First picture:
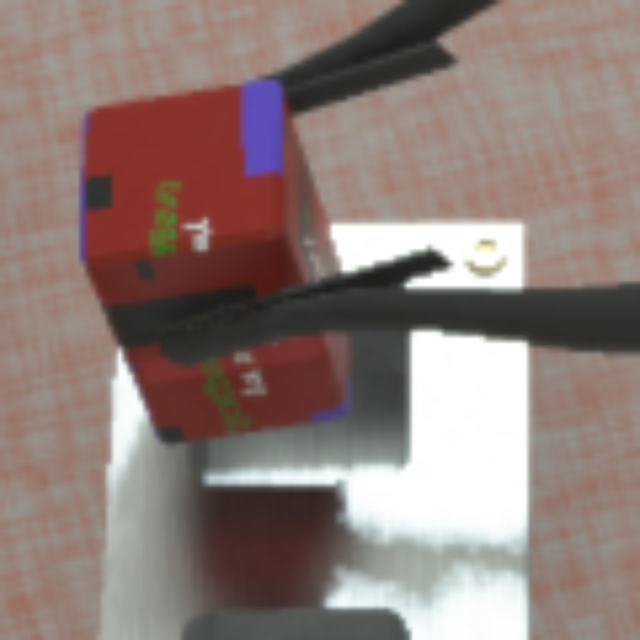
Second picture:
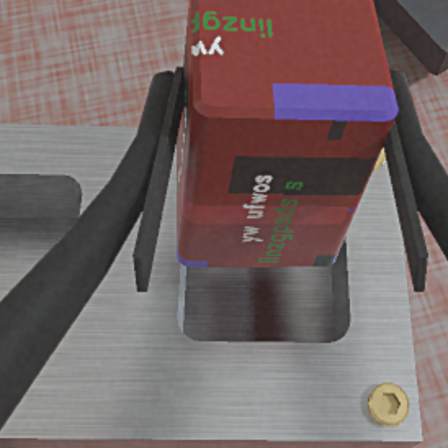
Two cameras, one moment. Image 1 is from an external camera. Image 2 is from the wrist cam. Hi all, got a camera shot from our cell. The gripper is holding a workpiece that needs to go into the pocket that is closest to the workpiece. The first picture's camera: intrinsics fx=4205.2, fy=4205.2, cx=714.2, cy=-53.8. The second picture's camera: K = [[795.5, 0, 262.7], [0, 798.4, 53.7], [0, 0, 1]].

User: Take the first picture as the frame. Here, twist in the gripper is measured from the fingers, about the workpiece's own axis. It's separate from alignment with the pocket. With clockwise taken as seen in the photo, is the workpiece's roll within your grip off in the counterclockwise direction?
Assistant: Yes

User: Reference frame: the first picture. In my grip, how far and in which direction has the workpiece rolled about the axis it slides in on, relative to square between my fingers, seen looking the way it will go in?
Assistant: 5° counterclockwise

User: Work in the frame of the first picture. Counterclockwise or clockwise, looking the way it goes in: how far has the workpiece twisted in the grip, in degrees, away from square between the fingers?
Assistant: counterclockwise, 5 degrees

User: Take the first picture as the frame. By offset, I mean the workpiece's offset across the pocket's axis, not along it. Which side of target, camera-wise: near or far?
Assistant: Near.

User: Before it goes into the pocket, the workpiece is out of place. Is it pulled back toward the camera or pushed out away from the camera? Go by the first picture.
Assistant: Pulled back

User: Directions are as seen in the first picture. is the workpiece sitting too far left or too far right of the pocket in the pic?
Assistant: too far left

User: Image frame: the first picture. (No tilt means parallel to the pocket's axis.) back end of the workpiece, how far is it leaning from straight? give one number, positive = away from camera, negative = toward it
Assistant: +6°

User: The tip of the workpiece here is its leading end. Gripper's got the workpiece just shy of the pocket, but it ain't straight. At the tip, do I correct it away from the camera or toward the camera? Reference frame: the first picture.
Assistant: Away

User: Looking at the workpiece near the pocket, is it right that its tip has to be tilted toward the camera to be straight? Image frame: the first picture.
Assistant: No

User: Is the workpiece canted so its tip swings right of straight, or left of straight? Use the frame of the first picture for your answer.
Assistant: Right

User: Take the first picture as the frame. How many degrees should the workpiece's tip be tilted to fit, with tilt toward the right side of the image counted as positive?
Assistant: -8°

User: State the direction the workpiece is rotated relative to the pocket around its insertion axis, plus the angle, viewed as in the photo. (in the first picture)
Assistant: counterclockwise, 3°
